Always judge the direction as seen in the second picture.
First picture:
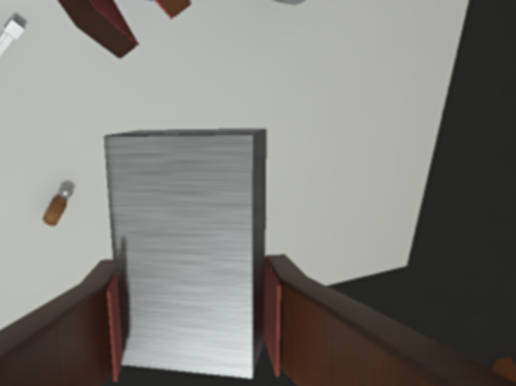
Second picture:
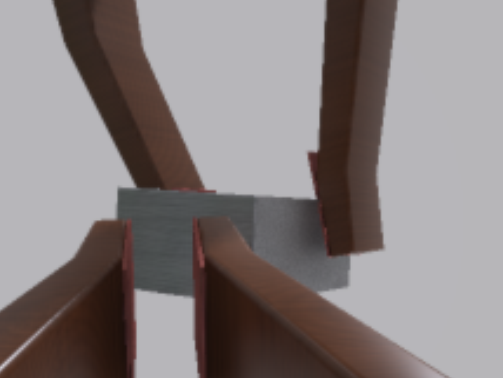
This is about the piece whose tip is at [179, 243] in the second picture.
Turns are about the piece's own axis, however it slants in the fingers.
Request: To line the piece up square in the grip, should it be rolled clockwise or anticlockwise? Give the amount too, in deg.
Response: anticlockwise, 16°
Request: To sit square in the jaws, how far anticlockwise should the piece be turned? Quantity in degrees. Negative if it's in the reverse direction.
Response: +16
